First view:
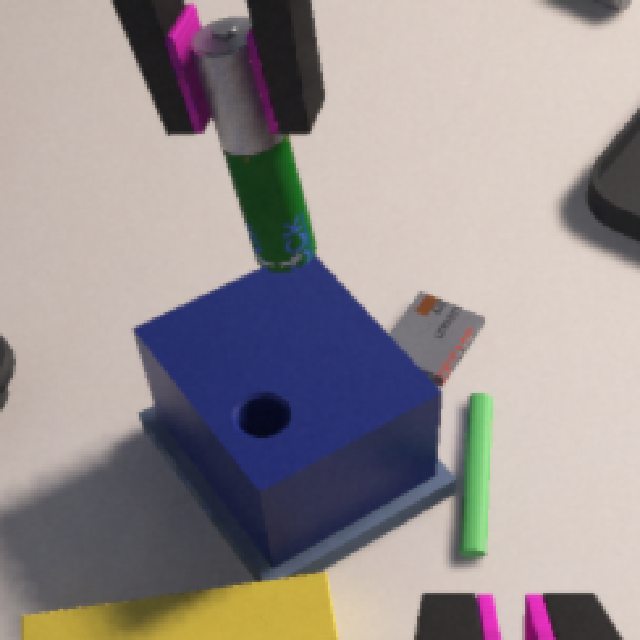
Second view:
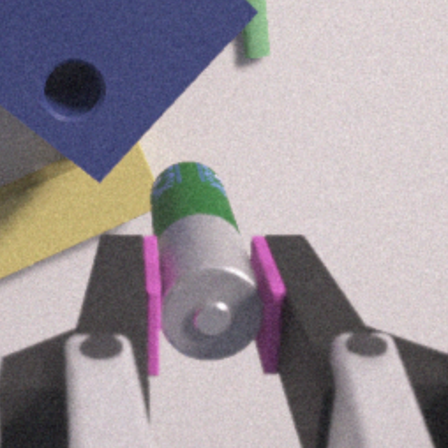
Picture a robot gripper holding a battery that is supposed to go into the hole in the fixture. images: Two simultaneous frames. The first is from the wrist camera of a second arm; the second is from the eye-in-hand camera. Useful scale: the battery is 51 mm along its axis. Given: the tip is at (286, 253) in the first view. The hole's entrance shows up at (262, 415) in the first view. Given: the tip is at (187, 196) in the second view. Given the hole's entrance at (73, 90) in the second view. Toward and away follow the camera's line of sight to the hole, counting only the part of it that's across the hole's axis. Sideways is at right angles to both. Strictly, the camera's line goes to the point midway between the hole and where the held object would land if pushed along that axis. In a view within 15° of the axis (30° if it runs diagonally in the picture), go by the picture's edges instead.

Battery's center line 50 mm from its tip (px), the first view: (225, 34)
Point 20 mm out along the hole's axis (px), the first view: (254, 367)
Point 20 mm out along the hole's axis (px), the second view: (83, 112)
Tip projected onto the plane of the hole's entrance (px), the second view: (125, 102)
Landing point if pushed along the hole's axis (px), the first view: (305, 433)
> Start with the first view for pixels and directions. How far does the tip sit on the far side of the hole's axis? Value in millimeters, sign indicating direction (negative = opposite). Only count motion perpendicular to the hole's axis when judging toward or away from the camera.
-8
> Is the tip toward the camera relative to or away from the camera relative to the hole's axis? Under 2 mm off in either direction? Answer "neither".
Toward
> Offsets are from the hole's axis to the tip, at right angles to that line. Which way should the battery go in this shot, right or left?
It should go left.
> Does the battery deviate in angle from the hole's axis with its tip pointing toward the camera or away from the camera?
Toward
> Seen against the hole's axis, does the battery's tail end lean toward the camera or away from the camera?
Away
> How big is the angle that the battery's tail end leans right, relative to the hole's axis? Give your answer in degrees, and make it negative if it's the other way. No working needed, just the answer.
-8
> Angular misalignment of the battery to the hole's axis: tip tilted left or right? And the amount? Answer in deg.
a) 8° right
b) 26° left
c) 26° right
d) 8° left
a
